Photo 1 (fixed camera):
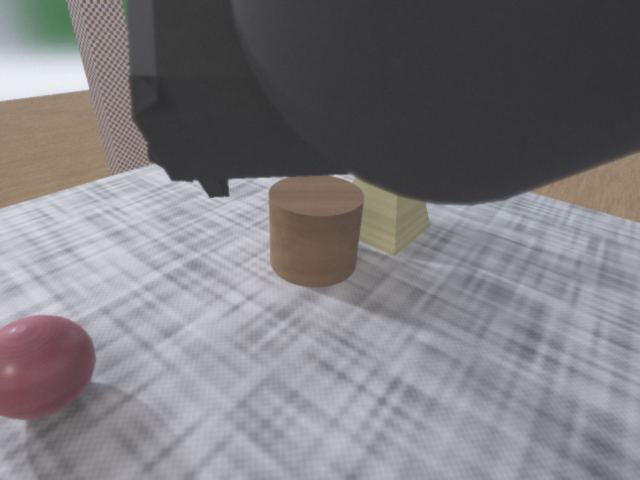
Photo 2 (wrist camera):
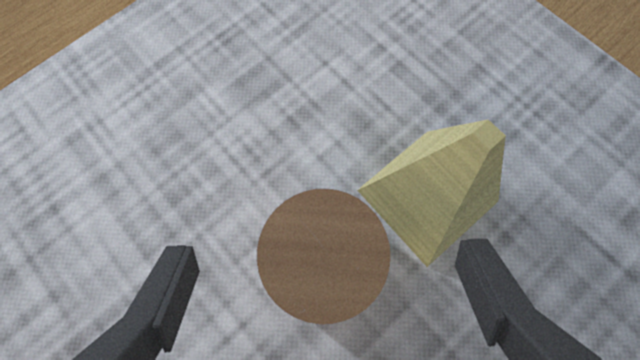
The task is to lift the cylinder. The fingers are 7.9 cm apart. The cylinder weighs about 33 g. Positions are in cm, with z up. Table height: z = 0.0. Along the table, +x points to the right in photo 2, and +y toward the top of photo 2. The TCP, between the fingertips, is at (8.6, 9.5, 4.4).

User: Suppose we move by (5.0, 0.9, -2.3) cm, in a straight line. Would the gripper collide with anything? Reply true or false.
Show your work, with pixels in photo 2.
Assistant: Path of the gripper's tip: (326, 255) to (461, 237)
Height above the table: 4.4 cm to 2.1 cm
After 1.9 cm, a finger hits the cylinder at (257, 249).
Answer: true

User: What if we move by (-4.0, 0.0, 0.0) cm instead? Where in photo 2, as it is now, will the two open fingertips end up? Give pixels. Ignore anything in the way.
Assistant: (68, 258) and (325, 252)

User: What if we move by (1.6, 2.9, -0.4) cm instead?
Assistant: (255, 172) and (491, 166)

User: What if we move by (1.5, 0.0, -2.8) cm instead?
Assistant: (260, 265) and (470, 260)

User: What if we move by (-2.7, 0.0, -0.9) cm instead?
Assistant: (122, 260) and (363, 255)
